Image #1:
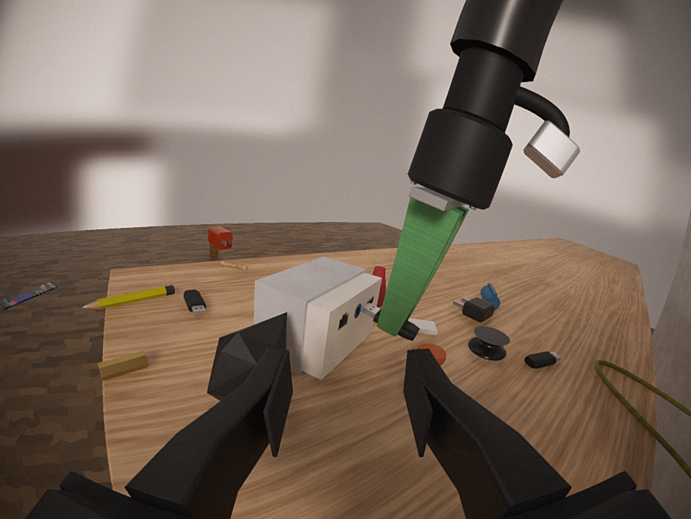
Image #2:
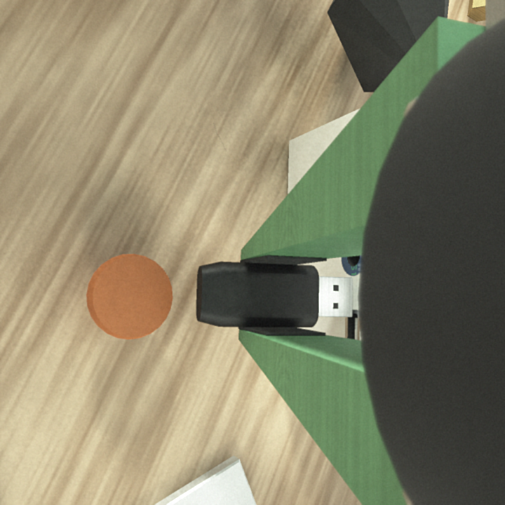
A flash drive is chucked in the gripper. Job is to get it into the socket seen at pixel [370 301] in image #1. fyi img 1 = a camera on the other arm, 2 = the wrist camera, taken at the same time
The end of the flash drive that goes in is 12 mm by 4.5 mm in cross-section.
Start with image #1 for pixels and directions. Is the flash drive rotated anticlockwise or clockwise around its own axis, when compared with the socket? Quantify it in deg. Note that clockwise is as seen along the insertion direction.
0°
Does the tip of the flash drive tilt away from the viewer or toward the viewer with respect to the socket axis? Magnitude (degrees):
5° toward
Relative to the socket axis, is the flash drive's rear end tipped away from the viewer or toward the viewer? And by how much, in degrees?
5° away
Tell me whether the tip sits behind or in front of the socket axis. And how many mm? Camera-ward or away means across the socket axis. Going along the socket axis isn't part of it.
9.5 mm in front
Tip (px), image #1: [365, 307]
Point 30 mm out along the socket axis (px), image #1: [403, 312]
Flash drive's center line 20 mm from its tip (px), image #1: [386, 318]
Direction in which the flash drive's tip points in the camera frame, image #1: [-0.84, -0.43, 0.35]
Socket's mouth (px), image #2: [352, 333]
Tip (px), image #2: [349, 297]
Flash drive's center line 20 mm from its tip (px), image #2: [288, 295]
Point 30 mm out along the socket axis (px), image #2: [266, 334]
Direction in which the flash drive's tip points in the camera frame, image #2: [0.95, 0.05, 0.29]
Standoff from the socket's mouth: 0.6 mm
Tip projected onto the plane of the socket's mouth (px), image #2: [350, 297]
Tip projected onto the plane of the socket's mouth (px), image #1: [364, 306]
